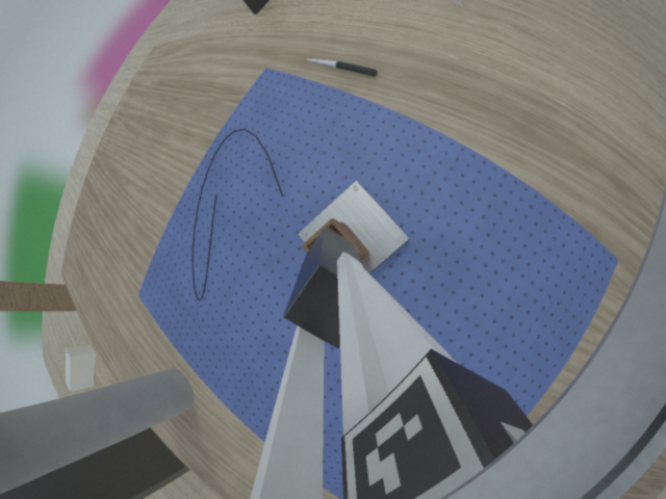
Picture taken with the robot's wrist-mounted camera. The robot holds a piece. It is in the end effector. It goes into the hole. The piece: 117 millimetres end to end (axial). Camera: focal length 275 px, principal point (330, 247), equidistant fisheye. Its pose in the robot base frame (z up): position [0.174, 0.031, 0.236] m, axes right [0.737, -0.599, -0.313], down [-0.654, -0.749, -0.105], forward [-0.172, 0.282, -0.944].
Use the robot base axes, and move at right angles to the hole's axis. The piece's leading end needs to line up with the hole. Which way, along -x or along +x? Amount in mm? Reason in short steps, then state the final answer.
Move down in the image ≈ -0.5 mm, along [-0.85, -0.53, 0.00]
Move farther from the camera ≈ 6.2 mm, along [-0.53, 0.85, 0.00]
x: -0.5 × -0.85 + 6.2 × -0.53 = -2.9 mm
Answer: -x, 2.9 mm
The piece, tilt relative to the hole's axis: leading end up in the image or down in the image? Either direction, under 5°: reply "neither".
up
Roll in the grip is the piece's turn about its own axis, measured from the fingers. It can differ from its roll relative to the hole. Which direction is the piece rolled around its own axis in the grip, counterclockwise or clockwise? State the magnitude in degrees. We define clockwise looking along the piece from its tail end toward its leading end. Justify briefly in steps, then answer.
Across its leading end, its midline runs from (316, 239) to (343, 257)
Square in the fingers, that would run from (316, 239) to (343, 257)
So it's rolled about 0°
Answer: 0°
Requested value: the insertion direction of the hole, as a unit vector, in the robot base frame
[0.00, 0.00, -1.00]
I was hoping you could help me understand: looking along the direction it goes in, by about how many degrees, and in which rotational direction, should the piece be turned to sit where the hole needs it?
14° clockwise
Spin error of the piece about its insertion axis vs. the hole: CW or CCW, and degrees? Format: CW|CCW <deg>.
CCW 14
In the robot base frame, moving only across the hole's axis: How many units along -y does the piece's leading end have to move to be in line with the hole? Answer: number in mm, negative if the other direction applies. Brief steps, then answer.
Move down in the image ≈ -0.5 mm, along [-0.85, -0.53, 0.00]
Move farther from the camera ≈ 6.2 mm, along [-0.53, 0.85, 0.00]
y: -0.5 × -0.53 + 6.2 × 0.85 = 5.5 mm
Answer: -5.5
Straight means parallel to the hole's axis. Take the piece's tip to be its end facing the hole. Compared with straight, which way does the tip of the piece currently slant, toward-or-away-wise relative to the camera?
Away from the camera
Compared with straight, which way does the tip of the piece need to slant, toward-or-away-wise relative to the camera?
Toward the camera
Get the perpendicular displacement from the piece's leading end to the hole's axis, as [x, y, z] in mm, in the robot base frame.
[-2.9, 5.5, 0.0]
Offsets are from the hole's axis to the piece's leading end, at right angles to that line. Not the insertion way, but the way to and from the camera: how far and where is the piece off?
6.2 mm too close to the camera
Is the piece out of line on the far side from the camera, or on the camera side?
On the camera side, 6.2 mm.
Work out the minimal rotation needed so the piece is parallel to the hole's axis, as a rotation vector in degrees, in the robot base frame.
[-25, -2, 0]
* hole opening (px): (329, 247)
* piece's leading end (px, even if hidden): (329, 248)
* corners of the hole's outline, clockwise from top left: (306, 246), (332, 222), (354, 249), (327, 273)
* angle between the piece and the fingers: 0°
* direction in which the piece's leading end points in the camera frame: [0.00, -0.20, 0.98]
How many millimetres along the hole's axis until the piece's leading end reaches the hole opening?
Can't tell exactly at this size: roughly 2 to 27 mm. A closer look would help.
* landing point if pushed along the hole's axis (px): (335, 250)
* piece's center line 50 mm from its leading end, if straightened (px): (305, 240)
